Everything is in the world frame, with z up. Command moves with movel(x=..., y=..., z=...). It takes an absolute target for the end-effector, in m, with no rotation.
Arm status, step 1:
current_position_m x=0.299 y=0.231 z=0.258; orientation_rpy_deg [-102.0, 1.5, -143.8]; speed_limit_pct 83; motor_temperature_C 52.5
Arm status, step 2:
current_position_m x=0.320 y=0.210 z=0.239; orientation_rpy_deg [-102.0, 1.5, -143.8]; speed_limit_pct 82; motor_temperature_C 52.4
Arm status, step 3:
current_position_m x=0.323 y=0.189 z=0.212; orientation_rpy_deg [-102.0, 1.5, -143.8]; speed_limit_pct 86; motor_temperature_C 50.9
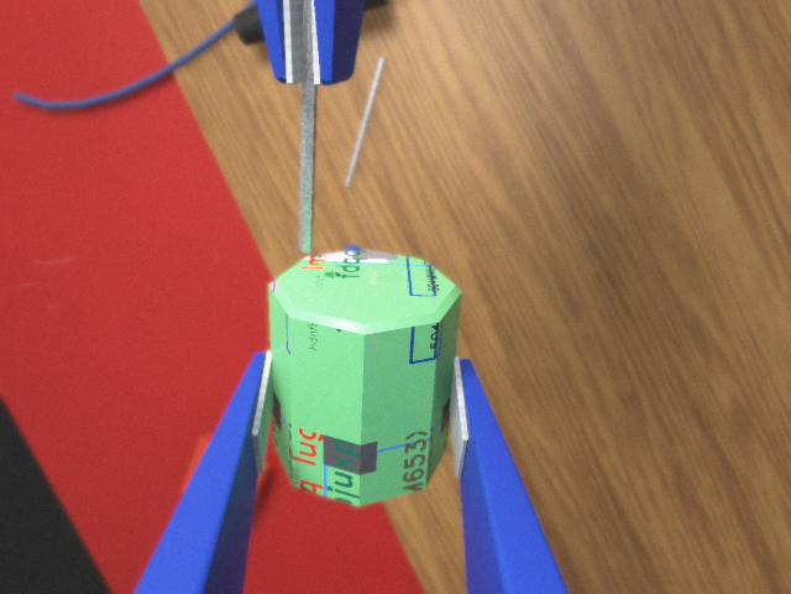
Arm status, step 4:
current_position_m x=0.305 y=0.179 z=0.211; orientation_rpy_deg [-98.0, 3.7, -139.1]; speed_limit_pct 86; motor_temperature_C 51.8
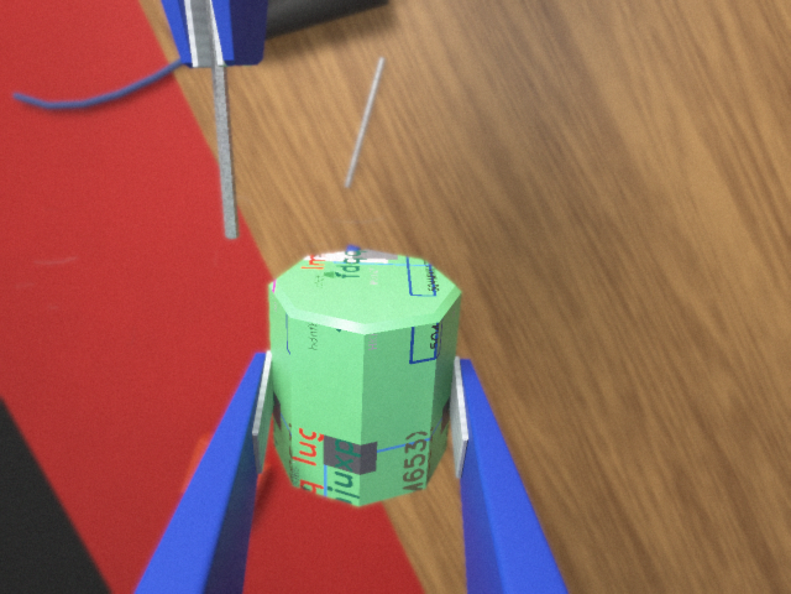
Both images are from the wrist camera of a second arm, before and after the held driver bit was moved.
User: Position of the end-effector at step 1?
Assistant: x=0.299 y=0.231 z=0.258

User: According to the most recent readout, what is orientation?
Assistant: [-98.0, 3.7, -139.1]

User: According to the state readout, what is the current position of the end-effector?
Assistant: x=0.305 y=0.179 z=0.211
